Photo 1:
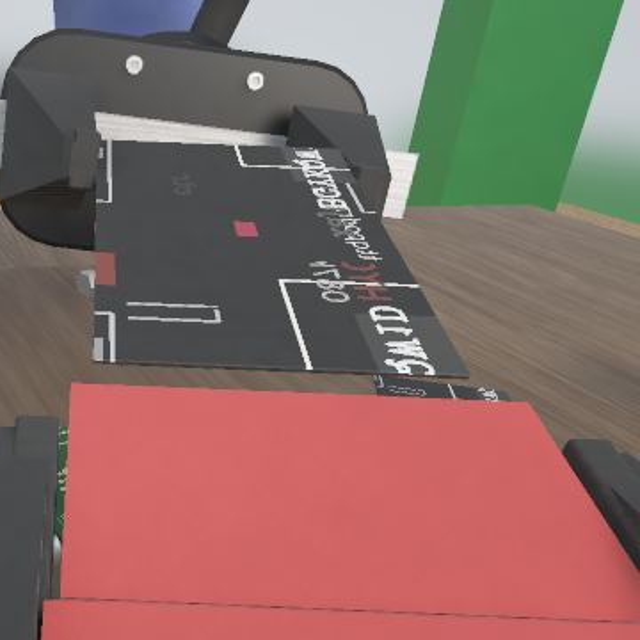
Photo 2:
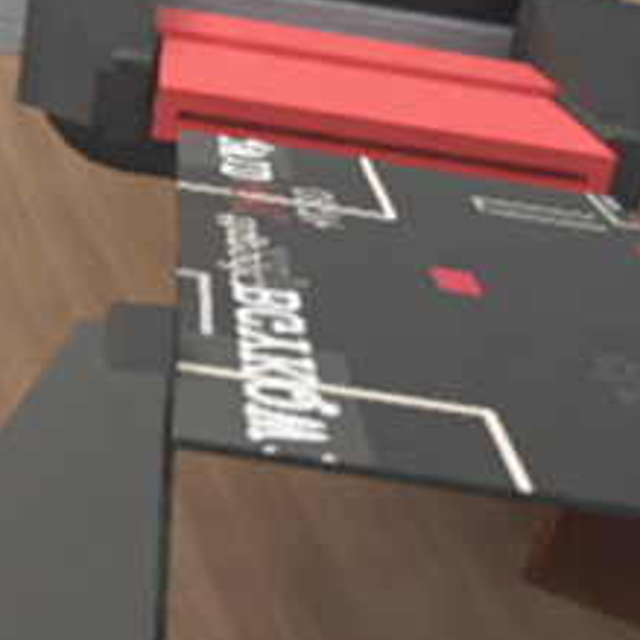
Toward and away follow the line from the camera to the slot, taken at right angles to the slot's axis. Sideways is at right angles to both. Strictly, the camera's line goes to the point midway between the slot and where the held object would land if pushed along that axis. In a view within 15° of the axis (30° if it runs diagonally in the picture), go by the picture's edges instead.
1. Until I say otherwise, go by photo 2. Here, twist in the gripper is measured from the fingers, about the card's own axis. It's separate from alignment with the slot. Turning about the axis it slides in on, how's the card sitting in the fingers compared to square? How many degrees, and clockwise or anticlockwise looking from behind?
5 degrees clockwise
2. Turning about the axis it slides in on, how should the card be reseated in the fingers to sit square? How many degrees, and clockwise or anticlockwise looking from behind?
5 degrees anticlockwise
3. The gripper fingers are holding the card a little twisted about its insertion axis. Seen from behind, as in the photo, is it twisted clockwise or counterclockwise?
Clockwise
